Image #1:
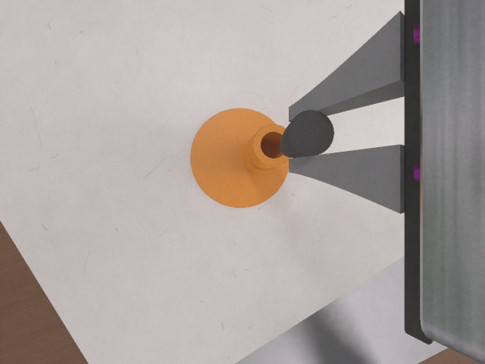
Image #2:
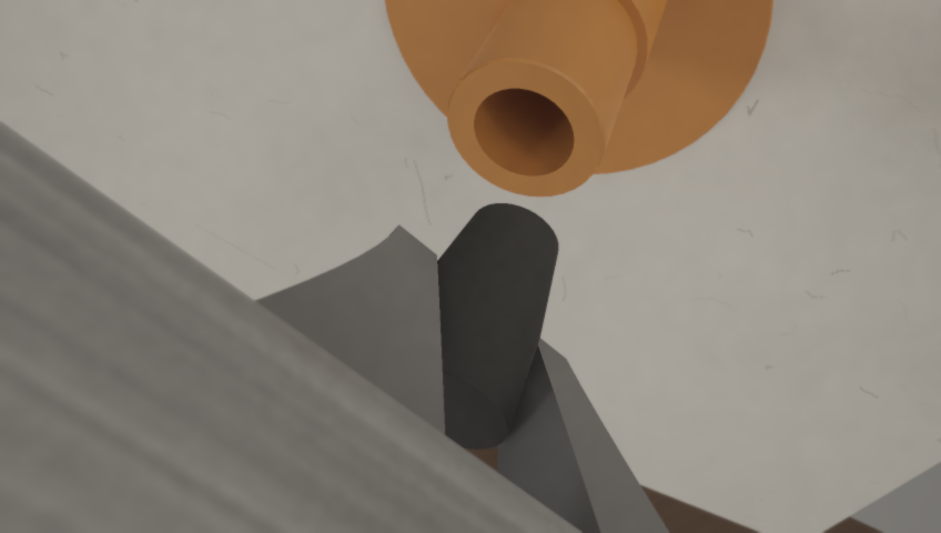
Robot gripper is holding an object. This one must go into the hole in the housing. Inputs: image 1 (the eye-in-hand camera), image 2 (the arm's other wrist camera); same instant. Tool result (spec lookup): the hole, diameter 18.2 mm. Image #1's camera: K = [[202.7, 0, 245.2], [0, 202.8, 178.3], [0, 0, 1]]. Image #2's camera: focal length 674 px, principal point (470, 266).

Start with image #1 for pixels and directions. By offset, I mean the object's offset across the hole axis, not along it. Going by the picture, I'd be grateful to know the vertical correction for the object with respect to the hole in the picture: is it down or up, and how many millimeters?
Up, 4.4 mm

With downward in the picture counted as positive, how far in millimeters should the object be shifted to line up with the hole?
-4.4 mm
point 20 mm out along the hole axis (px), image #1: (281, 139)
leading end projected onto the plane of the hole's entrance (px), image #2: (557, 138)

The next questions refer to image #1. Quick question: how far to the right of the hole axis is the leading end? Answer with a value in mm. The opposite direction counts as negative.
4.3

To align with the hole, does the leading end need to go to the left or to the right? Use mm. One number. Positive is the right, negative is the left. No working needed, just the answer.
-4.3
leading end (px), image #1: (291, 145)
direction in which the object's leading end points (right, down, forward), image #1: [-0.05, 0.01, 1.00]
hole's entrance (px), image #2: (523, 134)
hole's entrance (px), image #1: (273, 145)
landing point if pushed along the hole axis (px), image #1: (280, 151)
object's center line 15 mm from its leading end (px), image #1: (300, 140)
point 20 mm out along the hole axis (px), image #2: (486, 208)

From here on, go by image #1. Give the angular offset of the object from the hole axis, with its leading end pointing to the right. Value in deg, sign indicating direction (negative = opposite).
2

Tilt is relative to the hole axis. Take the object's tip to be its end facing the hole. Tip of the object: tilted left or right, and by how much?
Right by 2°
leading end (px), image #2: (514, 238)
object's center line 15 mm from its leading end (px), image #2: (477, 314)
